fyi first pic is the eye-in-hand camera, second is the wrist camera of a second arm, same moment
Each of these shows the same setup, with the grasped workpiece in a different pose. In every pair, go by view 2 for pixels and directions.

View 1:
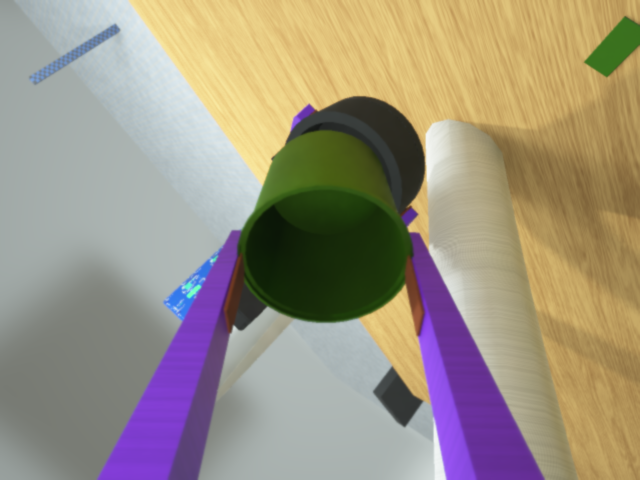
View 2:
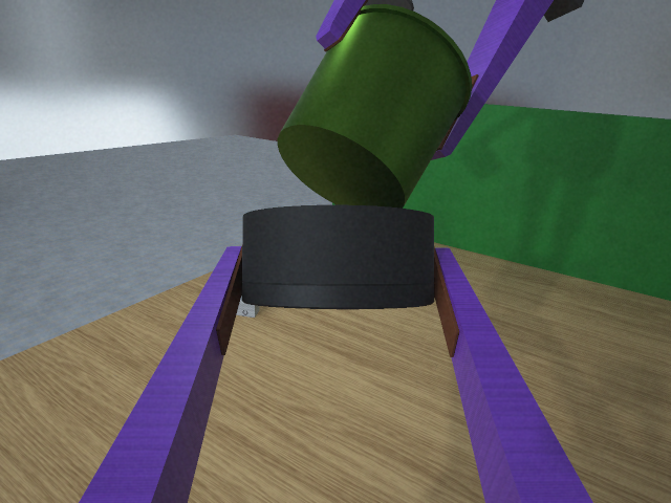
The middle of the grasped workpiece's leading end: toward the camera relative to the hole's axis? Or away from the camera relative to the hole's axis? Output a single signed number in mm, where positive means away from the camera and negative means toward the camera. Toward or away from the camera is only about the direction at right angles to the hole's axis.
+6

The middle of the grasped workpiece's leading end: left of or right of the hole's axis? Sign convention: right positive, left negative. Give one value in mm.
0

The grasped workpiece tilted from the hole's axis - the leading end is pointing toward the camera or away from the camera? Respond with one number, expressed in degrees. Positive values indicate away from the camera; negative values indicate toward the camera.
-17
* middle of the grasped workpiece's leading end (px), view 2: [339, 175]
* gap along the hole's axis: 16 mm

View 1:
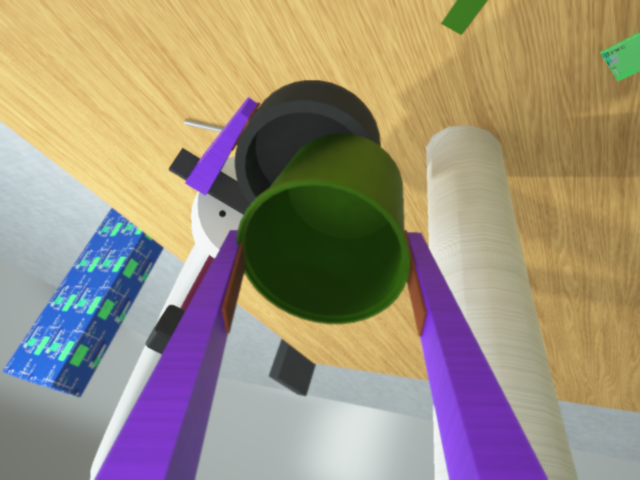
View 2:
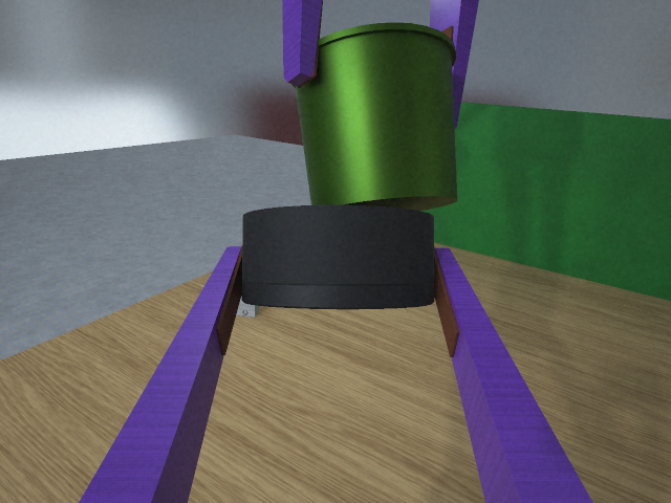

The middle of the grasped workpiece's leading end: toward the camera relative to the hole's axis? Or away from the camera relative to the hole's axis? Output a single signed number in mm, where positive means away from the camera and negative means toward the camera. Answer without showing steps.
+6

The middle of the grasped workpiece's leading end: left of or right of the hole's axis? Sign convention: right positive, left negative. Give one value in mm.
+16

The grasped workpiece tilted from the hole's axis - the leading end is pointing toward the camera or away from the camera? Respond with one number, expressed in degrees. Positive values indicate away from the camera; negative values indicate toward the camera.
+1
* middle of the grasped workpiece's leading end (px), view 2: [383, 208]
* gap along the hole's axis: 4 mm
